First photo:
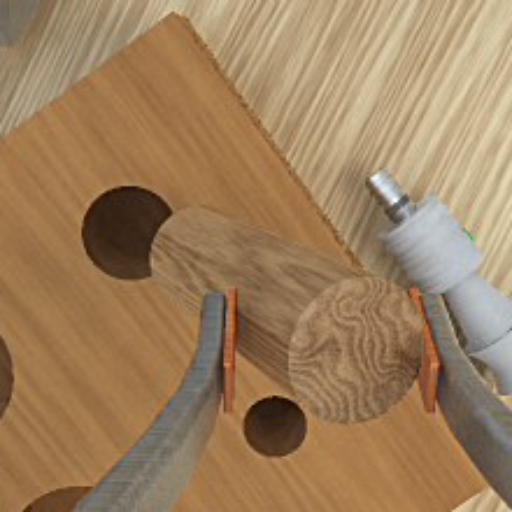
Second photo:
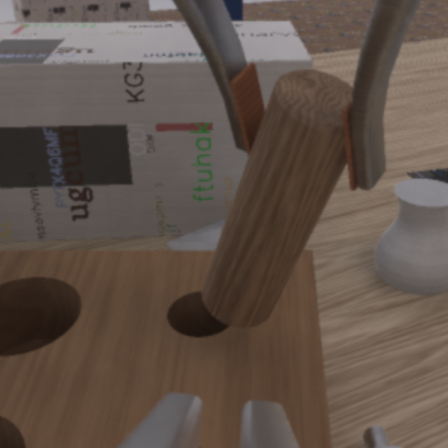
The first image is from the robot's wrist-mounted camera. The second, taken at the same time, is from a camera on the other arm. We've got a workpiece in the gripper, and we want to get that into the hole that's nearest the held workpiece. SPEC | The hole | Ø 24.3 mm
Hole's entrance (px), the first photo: (129, 233)
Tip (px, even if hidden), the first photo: (198, 254)
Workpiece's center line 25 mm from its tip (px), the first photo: (234, 276)
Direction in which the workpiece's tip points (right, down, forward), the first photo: [-0.37, -0.18, 0.91]
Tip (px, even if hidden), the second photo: (237, 298)
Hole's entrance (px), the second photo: (201, 313)
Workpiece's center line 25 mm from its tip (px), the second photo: (258, 249)
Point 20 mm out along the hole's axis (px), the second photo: (198, 268)
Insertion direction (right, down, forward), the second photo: [-0.01, 0.85, 0.53]
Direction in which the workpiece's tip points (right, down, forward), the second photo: [-0.30, 0.68, 0.67]
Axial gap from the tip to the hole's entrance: 17.0 mm
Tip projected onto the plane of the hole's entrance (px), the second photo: (238, 337)
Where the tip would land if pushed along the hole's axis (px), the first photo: (201, 242)
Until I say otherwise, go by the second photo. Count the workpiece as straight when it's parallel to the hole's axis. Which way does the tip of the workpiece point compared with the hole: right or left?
Left
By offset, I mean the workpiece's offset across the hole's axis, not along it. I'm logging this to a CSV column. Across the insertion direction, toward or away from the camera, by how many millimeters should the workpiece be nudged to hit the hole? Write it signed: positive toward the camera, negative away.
-13.5
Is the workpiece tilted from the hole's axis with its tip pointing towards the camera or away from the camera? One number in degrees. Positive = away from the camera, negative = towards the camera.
14.3
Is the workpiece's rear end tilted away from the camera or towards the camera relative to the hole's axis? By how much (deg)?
14.3° towards
